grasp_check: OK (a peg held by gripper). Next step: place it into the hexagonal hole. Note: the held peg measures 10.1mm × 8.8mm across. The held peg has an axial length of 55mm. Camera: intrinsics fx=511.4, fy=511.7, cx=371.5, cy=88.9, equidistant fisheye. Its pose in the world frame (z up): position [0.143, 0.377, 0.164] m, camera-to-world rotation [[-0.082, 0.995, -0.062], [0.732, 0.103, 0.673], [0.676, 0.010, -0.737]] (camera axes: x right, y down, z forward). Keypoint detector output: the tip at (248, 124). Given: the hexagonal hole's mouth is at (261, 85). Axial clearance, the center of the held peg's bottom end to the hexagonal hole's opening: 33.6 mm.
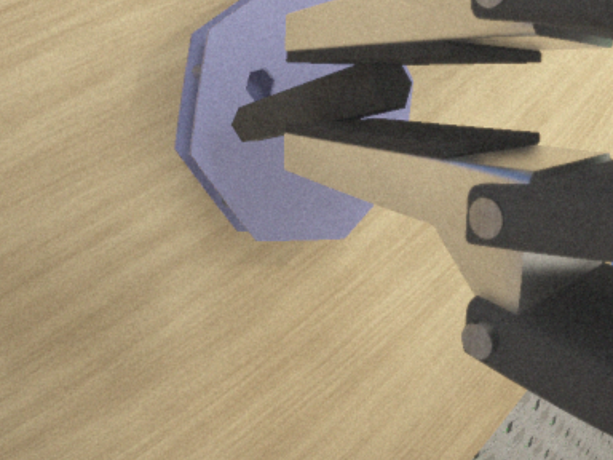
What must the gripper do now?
Tilt the peg's rear end 11 deg down in the image and 3 deg farther from the camera, pivoting on its tip. Twist it 13 deg counterclockwise, as seen from its rear end. Move the peg 11.5 mm up in the image and 22.6 mm farther from the camera. Then guide it straight in.
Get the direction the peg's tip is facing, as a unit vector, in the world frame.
[0.19, 0.06, -0.98]
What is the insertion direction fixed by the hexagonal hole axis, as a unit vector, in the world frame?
[0.00, 0.00, -1.00]
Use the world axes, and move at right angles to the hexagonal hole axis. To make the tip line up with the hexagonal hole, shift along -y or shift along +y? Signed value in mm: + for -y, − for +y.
-22.2
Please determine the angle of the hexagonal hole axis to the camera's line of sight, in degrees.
30 deg
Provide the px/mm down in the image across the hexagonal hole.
3.0
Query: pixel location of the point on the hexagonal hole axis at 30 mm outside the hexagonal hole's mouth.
(314, 85)
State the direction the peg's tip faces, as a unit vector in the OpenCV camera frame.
[-0.63, 0.18, 0.75]
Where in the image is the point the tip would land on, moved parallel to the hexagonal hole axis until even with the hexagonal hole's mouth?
(196, 117)
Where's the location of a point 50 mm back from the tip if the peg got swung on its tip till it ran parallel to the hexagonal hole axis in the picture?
(386, 142)
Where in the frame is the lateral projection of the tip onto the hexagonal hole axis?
(321, 85)
